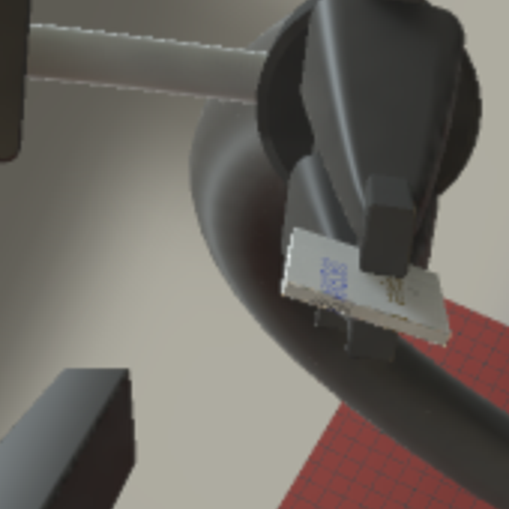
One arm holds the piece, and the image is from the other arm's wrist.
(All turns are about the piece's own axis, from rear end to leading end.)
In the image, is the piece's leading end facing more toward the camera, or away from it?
toward

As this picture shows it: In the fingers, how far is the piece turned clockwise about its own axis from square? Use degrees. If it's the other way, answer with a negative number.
10

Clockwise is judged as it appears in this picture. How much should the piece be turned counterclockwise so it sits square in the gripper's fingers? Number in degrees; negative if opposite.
10
